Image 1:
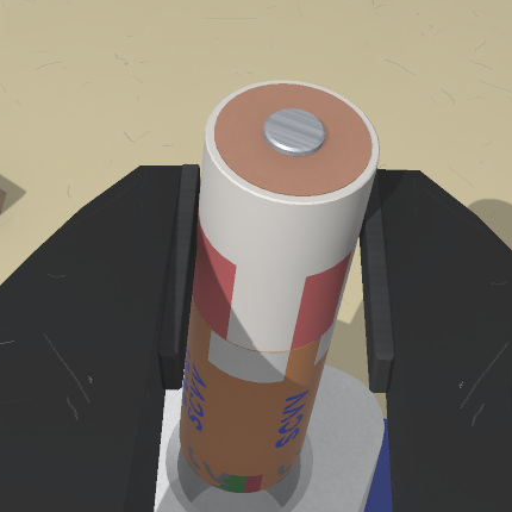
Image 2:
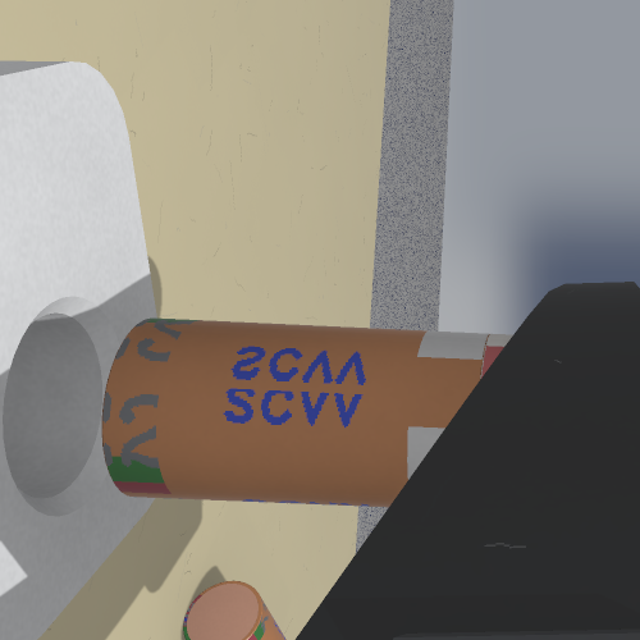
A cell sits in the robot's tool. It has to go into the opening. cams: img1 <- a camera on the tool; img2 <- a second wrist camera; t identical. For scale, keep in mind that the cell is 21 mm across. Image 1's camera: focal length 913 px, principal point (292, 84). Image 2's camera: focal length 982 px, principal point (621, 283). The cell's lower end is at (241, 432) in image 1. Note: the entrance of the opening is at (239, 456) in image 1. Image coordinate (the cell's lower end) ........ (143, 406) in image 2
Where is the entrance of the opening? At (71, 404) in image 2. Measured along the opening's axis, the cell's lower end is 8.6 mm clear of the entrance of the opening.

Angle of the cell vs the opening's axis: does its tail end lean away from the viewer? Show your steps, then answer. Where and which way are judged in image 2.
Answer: If it were straight, the cell would be seen about 64° from end-on
It's seen about 67° from end-on
Its tail end leans 67 - 64 = 3° away from the viewer, so its tip points toward the viewer
=> Yes

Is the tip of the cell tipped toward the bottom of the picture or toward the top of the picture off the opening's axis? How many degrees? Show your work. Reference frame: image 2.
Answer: Tip at (143, 406)
30 mm back along its center line: (397, 417)
If it were straight, that would be at (396, 408)
The difference has a component of 9.2 px toward the bottom of the picture
At about 8.48 px/mm, that's 9.2 / 8.48 = 1.1 mm
Its tail end leans asin(1.1 / 30) = 2° that way, so its tip points toward the top of the picture
=> 2 deg up

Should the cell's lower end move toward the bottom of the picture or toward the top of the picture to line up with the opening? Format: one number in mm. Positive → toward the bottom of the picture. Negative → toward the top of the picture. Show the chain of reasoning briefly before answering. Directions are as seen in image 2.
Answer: Tip at (143, 406), opening at (71, 404)
Gap along the axis ≈ 8.6 mm
Pushed straight in, it lands at (70, 405)
Its miss has a component of 0.9 px toward the bottom of the picture
Scale that way ≈ 8.53 px/mm
Offset = 0.9 / 8.53 = 0.1 mm
=> -0.1
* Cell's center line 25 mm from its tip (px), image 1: (256, 349)
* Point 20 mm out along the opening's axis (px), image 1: (244, 395)
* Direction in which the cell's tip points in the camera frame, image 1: [-0.12, 0.75, 0.65]
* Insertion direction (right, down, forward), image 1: [-0.07, 0.76, 0.65]
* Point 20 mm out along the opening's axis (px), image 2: (239, 406)
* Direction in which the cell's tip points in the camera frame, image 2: [-1.00, -0.05, -0.03]
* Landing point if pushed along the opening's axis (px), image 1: (239, 457)
